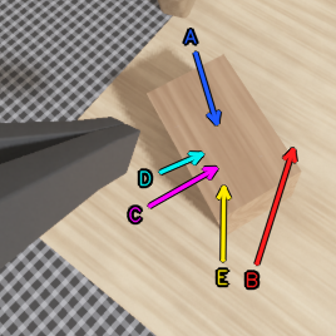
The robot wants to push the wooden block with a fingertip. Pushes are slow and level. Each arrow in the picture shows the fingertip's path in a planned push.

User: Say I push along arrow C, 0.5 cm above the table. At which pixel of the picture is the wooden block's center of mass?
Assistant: [225, 149]

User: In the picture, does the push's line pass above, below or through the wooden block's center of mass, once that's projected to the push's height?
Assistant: Through it

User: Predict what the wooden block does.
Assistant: It slides along with almost no turn.
